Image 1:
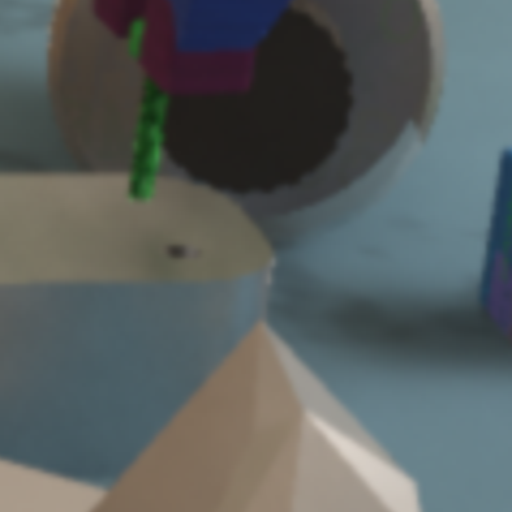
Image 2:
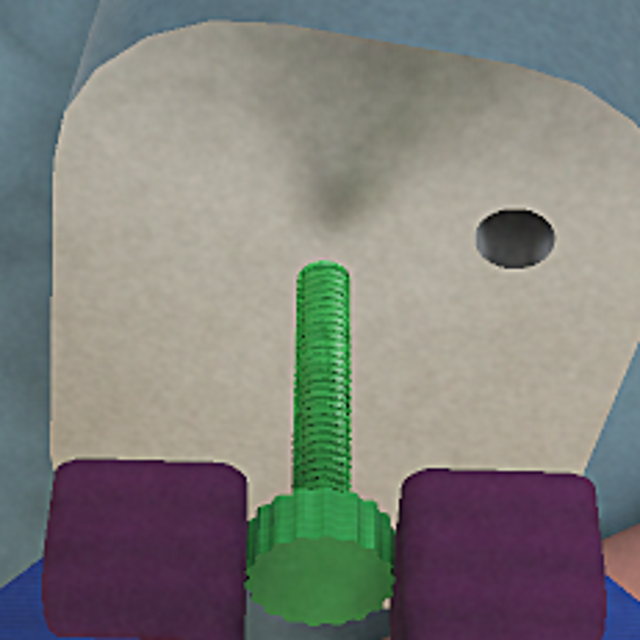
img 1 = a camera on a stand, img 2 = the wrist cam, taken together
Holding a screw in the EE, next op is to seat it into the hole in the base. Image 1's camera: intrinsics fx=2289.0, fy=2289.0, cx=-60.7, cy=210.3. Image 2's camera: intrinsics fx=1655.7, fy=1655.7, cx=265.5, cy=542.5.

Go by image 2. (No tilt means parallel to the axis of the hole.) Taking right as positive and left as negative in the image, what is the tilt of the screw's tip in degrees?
-6°
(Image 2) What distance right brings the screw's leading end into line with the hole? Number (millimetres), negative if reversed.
10.1
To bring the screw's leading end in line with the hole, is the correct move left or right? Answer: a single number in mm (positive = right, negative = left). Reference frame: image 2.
10.1
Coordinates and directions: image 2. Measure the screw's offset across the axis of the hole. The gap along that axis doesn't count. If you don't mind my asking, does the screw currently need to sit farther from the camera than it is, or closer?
closer
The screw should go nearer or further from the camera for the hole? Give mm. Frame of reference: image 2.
Nearer, 1.4 mm.
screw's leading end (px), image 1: (139, 196)
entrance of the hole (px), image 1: (181, 251)
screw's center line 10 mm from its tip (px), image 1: (151, 116)
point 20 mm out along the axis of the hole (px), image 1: (199, 81)
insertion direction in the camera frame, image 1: [-0.06, 0.93, 0.35]
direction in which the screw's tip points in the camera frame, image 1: [-0.09, 0.90, 0.43]
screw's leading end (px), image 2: (323, 278)
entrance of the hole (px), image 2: (514, 239)
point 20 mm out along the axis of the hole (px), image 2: (499, 525)
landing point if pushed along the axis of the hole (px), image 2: (329, 242)
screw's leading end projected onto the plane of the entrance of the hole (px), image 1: (137, 219)
